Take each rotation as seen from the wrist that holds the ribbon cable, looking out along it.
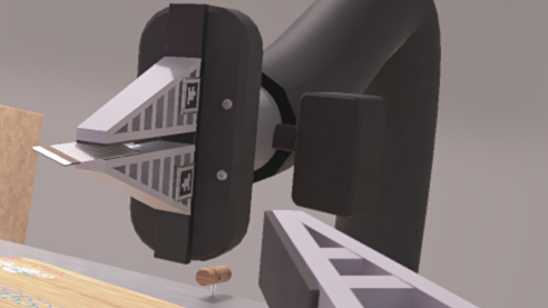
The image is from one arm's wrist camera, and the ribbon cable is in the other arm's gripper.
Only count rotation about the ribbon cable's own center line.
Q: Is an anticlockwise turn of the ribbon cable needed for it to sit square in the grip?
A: no

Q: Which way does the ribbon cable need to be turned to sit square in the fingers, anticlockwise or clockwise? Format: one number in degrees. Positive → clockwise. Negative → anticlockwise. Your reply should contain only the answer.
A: 16

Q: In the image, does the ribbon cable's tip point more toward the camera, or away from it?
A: toward
